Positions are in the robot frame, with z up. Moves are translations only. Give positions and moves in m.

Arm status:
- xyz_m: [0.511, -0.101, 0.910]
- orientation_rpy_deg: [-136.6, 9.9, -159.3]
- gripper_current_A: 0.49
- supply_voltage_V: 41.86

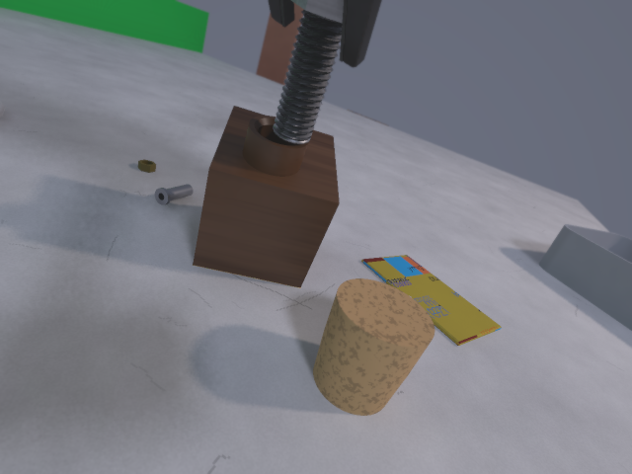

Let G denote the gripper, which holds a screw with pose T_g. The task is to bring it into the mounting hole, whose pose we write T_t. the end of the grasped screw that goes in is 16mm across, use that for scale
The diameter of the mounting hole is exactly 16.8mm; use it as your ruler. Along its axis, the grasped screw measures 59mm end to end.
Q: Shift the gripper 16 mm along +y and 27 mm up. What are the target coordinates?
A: [0.511, -0.085, 0.937]
